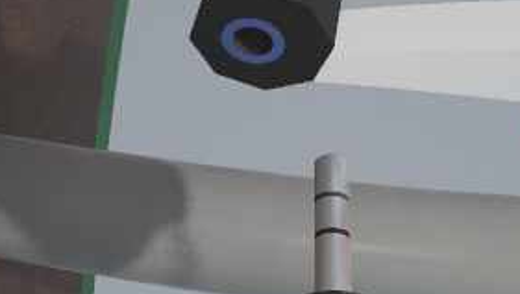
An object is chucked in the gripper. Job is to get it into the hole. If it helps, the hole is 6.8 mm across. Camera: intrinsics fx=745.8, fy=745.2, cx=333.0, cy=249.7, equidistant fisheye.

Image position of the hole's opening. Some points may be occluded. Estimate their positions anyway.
[252, 41]

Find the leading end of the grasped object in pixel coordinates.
[330, 159]

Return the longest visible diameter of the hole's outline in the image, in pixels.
42 px

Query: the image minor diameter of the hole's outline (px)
28 px

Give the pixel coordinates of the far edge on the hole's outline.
[251, 55]

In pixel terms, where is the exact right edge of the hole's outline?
[273, 45]

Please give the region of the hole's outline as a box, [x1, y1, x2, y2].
[232, 26, 273, 55]

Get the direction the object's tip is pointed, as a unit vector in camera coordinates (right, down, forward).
[-0.01, -0.90, 0.44]

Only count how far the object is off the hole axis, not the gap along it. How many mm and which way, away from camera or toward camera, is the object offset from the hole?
27.1 mm away from the camera.

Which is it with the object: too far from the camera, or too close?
Too far from the camera, 27.1 mm.

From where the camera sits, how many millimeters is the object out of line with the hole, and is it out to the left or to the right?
17.2 mm, to the right

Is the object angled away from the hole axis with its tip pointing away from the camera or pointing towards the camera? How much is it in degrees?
Towards, 1°
